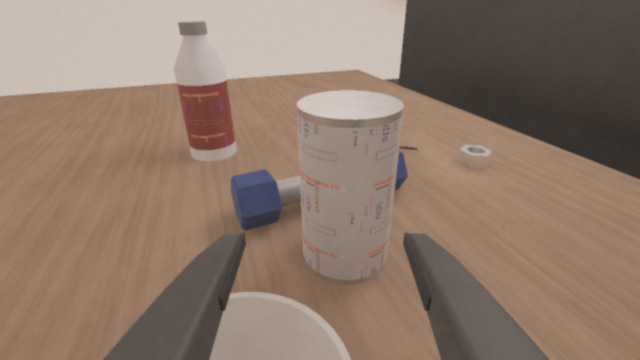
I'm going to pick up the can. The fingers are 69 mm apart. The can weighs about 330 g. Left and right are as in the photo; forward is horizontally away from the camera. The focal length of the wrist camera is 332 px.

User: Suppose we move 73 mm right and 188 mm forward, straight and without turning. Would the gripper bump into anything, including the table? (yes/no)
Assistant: yes

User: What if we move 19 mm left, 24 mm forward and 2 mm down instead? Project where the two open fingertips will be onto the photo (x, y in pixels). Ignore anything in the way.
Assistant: [218, 212] and [354, 211]

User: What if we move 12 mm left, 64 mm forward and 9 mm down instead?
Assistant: [248, 185] and [359, 185]

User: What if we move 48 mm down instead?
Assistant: [256, 313] and [393, 313]

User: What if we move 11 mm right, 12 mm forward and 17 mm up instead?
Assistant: [270, 191] and [426, 191]

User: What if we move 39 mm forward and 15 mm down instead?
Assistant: [262, 215] and [385, 215]

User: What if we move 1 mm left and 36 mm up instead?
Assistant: [231, 165] and [409, 164]

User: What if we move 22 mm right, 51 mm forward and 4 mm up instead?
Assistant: [301, 177] and [423, 176]

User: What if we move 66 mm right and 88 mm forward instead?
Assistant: [370, 155] and [473, 154]
